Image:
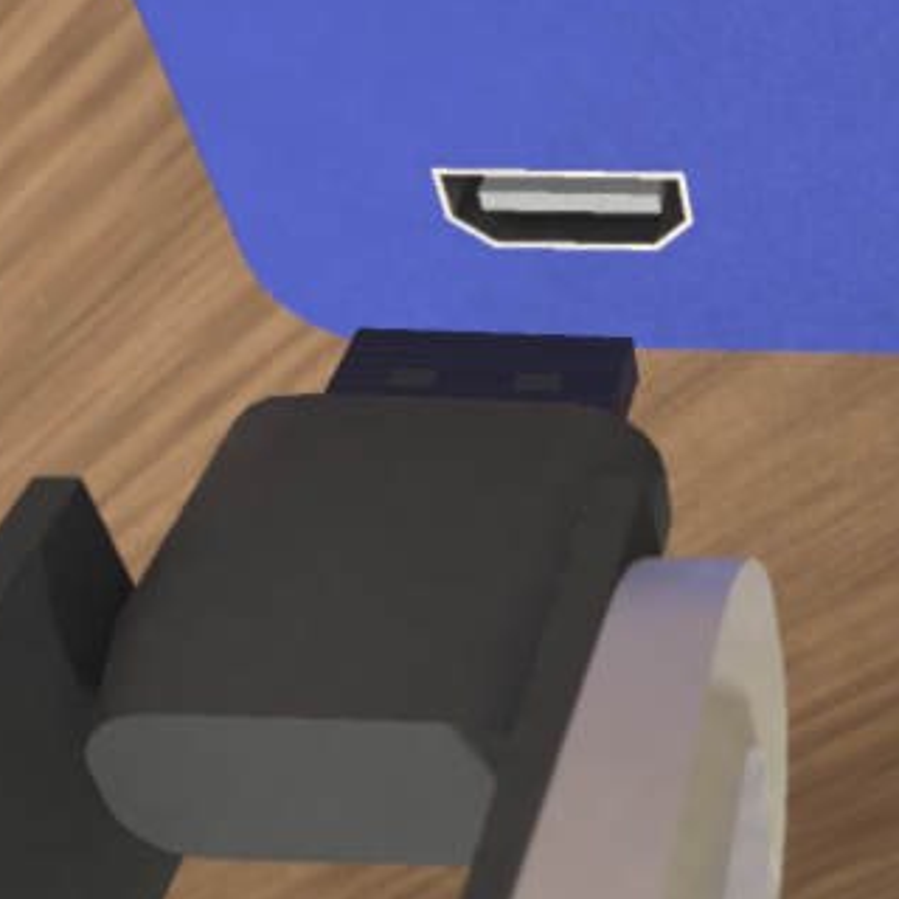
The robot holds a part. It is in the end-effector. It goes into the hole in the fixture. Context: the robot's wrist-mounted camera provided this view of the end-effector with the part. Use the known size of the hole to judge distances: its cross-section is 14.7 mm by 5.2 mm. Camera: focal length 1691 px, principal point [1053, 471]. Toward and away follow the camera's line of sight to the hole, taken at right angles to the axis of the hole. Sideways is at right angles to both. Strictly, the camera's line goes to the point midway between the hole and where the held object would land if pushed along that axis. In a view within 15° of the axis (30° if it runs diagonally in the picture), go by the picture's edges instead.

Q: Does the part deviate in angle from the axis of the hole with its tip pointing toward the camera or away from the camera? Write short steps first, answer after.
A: Tip at [504, 364]
20 mm back along its center line: [389, 641]
If it were straight, that would be at [391, 669]
The difference has a component of 24.6 px toward the camera
At about 13.32 px/mm, that's 24.6 / 13.32 = 1.8 mm
Its back end leans asin(1.8 / 20) = 5° that way, so its tip points away from the camera
Answer: away
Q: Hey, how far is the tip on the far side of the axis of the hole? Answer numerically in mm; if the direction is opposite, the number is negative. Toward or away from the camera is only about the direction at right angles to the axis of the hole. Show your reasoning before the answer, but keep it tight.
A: Tip at [504, 364], hole at [567, 210]
Gap along the axis ≈ 19.3 mm
Pushed straight in, it lands at [583, 150]
Its miss has a component of 61.8 px toward the camera
Scale that way ≈ 12.67 px/mm
Offset = 61.8 / 12.67 = 4.9 mm
Answer: -4.9
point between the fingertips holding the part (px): [397, 629]
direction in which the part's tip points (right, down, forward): [0.00, -0.65, 0.76]
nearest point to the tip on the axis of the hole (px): [488, 425]
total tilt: 5°
